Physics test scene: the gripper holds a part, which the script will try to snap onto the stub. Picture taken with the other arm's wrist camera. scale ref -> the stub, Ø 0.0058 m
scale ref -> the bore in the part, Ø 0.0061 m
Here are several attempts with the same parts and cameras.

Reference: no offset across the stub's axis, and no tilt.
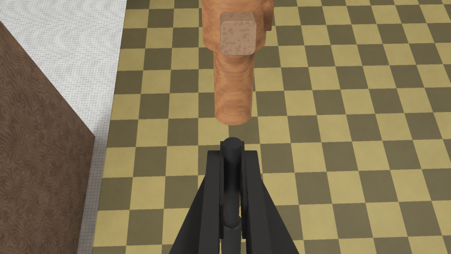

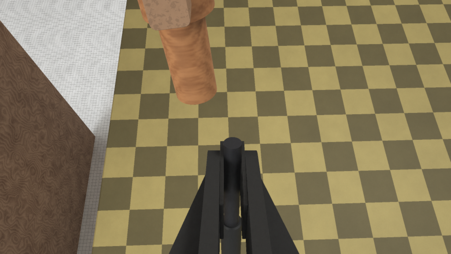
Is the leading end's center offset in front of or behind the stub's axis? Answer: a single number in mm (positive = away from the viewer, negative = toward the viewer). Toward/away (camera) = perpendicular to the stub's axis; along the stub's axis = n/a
-4.4
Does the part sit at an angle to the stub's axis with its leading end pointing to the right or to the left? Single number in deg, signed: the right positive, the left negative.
7
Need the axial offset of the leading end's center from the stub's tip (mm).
21.4

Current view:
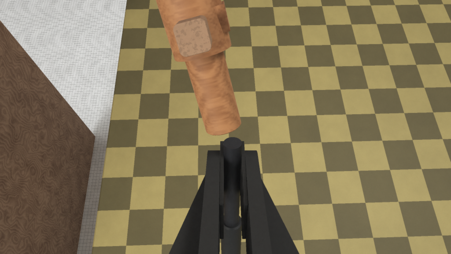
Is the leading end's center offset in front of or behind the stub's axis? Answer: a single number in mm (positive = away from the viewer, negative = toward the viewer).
-1.6
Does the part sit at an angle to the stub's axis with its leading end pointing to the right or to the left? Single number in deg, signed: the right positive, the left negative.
14
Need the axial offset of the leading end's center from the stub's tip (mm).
7.5

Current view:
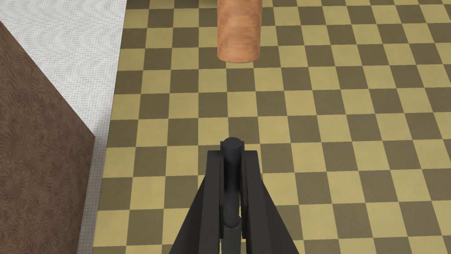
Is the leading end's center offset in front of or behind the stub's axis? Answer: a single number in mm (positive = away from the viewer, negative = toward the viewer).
-1.2
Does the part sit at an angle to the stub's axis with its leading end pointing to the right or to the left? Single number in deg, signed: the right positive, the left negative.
0
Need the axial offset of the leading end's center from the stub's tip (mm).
29.6

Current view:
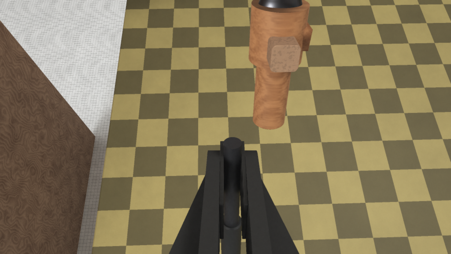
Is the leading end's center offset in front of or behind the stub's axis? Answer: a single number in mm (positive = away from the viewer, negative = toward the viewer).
12.7
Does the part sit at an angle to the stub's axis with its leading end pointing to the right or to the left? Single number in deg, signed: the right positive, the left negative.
0
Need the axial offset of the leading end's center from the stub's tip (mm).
0.2

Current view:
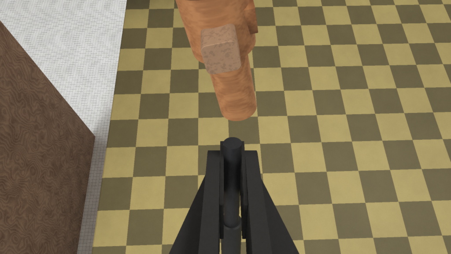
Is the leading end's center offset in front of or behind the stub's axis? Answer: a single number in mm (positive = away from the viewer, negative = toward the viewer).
1.7
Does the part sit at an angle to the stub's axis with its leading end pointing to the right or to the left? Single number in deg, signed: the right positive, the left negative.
10
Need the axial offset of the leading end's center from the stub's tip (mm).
12.0

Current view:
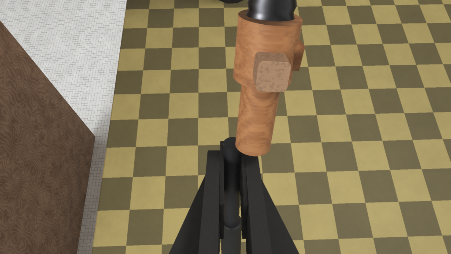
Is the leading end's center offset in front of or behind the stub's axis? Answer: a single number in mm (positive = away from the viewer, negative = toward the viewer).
-1.9
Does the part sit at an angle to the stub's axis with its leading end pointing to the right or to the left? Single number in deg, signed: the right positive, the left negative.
-4
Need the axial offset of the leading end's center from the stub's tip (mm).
0.7

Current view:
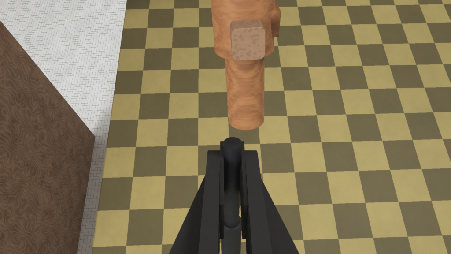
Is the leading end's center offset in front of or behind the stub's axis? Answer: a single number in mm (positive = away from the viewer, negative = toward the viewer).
1.9
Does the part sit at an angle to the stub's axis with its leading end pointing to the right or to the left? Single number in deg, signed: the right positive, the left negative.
4
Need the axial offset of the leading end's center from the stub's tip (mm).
7.3
